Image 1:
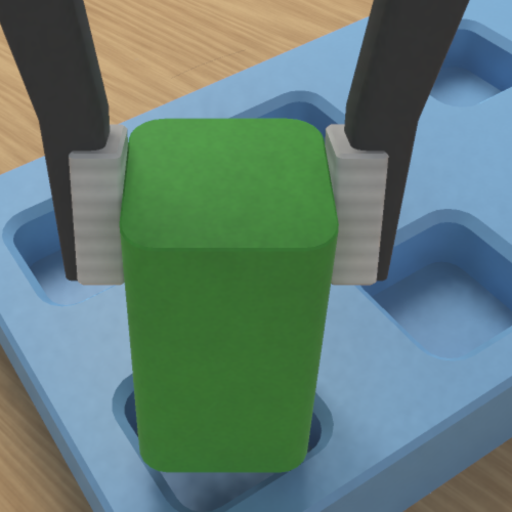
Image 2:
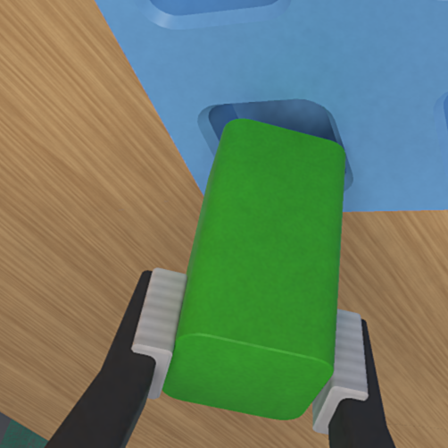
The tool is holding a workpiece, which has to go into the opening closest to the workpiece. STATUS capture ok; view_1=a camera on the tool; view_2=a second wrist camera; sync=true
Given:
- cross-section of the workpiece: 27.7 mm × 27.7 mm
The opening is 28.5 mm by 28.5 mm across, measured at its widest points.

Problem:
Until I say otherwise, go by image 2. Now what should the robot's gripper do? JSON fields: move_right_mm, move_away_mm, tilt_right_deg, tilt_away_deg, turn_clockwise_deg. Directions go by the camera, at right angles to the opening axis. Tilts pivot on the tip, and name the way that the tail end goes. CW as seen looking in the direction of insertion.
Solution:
{"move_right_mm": -0.6, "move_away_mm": -0.8, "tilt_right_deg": -5, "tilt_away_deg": 2, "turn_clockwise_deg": -31}
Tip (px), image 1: (222, 401)
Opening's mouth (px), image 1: (220, 411)
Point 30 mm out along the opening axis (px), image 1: (206, 302)
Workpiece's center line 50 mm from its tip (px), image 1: (227, 178)
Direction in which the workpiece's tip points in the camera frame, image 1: [0.00, 0.75, 0.66]
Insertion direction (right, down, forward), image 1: [0.08, 0.72, 0.69]
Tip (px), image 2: (274, 168)
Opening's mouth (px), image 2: (276, 151)
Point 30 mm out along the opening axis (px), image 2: (247, 262)
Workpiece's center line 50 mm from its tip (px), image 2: (243, 381)
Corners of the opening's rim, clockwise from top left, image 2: (199, 112), (320, 104), (349, 188), (239, 192)
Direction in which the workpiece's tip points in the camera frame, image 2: [0.08, -0.70, 0.71]
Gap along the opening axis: 4.2 mm
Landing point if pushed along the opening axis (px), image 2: (278, 154)
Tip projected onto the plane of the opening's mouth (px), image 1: (223, 415)
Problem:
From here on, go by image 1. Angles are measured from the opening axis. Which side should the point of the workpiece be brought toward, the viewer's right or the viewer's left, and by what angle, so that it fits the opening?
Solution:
The viewer's right, 5°
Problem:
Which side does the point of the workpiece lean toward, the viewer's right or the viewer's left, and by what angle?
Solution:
The viewer's left, 5°
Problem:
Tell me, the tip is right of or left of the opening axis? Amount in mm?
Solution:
Right, 0.6 mm
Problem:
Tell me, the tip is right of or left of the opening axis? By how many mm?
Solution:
Right, 0.6 mm
